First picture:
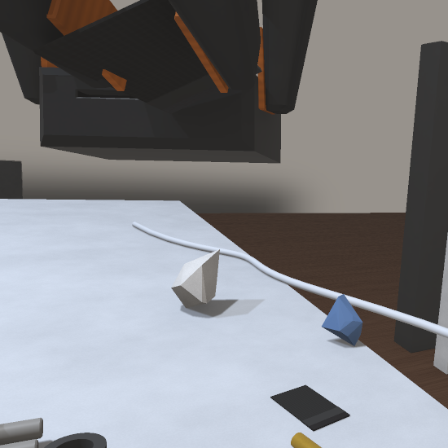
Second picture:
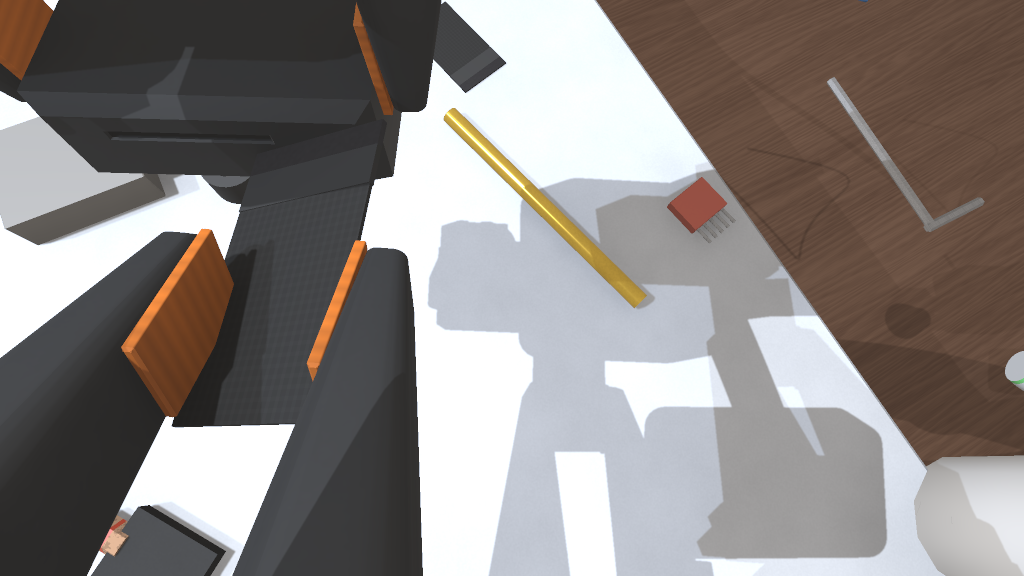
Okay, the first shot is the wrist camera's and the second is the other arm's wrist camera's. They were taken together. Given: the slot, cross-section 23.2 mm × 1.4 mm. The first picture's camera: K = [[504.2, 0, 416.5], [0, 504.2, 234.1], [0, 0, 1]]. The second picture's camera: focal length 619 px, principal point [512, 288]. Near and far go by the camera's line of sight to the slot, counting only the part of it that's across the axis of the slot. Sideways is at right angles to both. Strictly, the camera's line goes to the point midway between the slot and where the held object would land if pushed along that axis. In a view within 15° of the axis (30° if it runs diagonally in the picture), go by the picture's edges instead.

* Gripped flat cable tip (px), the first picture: [215, 90]
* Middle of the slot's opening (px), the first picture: [130, 95]
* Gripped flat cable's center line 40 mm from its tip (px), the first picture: [105, 19]
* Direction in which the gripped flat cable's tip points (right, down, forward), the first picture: [0.00, -0.02, 1.00]
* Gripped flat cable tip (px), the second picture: [318, 139]
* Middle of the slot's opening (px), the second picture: [189, 137]
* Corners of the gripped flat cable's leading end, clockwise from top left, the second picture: [257, 153], [382, 118], [386, 123], [262, 157]
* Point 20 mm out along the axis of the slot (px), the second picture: [151, 263]
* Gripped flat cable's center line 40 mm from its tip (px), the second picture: [241, 423]
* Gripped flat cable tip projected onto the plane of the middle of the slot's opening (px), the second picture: [319, 135]
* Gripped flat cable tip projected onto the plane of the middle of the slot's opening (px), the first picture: [216, 91]
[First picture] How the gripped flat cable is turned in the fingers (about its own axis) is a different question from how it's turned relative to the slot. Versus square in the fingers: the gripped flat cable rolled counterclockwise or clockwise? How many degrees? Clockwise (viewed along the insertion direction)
Counterclockwise, 26°
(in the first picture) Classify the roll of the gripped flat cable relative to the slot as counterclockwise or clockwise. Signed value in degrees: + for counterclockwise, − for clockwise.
26
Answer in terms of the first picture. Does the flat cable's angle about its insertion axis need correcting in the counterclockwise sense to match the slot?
No.
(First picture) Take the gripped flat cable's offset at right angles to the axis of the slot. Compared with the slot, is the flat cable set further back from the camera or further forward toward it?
Further forward
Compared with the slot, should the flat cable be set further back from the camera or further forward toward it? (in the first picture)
Further back
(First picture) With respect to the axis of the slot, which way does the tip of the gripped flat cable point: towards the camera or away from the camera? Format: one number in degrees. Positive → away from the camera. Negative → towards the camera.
-3
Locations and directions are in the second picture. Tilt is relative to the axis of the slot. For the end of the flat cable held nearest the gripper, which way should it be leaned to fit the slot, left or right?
right
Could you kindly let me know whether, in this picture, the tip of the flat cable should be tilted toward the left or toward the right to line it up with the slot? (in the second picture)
The tip should be tilted toward the left.
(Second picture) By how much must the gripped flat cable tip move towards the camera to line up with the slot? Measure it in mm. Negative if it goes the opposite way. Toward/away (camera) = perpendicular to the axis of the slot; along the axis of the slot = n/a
-10.1
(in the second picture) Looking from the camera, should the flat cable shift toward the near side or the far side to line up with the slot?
Far side
